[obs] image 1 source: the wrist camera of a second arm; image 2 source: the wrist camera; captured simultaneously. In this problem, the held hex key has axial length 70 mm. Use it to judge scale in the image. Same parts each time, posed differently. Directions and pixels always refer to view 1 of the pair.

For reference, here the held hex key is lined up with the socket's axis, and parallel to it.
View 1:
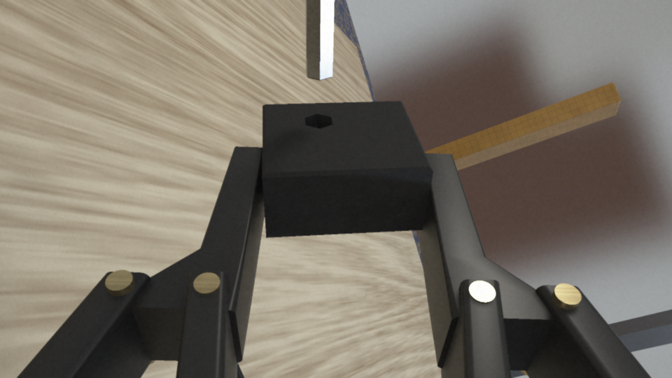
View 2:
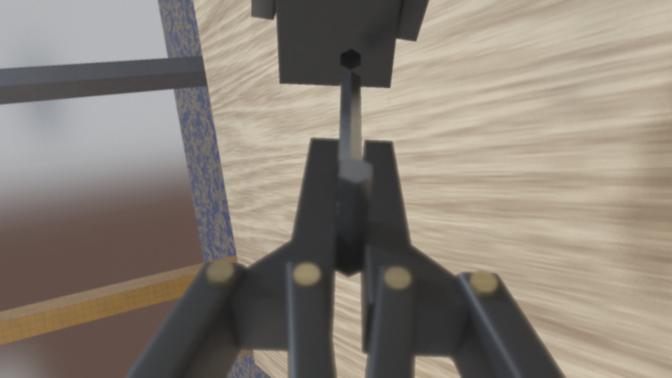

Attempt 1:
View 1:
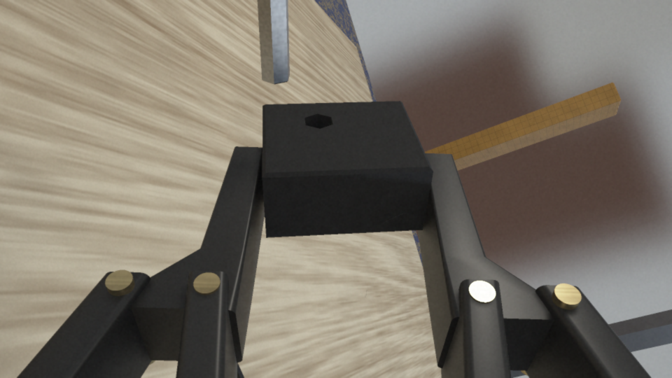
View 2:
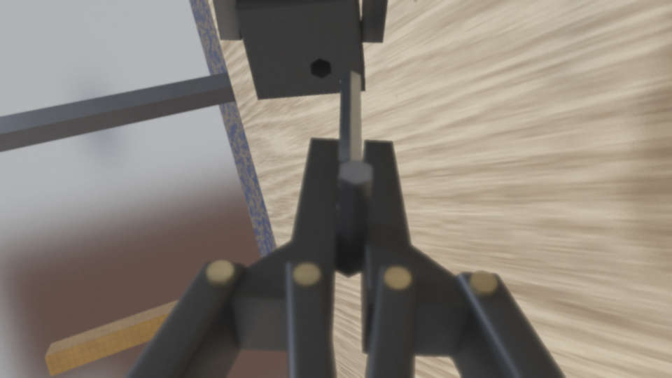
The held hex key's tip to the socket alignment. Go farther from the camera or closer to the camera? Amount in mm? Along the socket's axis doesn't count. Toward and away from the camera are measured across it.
Farther, 3.4 mm
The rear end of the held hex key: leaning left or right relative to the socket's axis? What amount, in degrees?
0°
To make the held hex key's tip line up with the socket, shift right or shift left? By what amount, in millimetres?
Right, 9.7 mm
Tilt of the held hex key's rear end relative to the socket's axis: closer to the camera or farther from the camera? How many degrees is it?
0°
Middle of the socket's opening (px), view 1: [318, 121]
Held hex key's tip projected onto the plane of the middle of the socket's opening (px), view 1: [278, 128]
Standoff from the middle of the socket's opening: 12.5 mm
